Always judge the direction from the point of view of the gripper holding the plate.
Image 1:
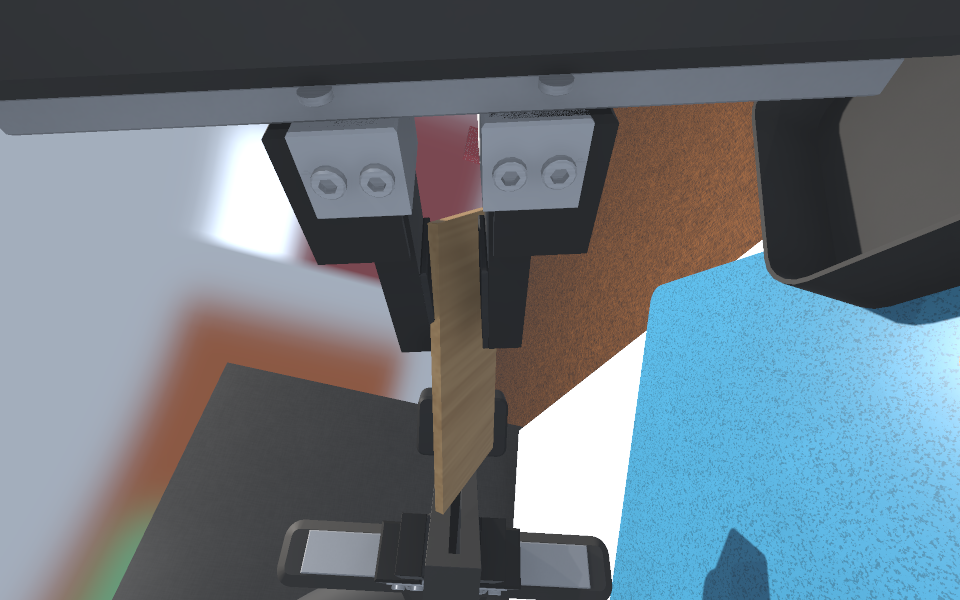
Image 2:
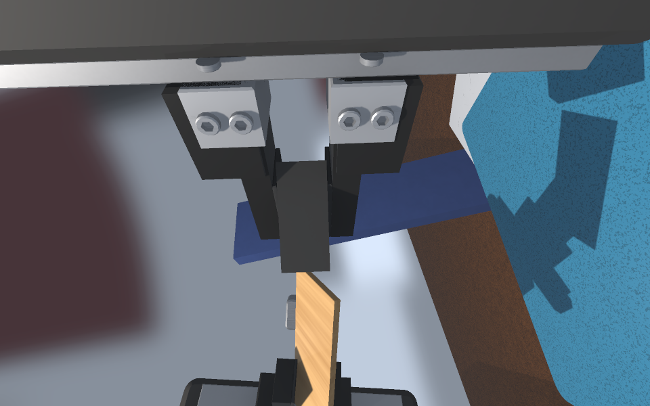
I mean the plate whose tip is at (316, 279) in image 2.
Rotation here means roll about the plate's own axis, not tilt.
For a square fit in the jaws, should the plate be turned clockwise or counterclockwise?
Counterclockwise
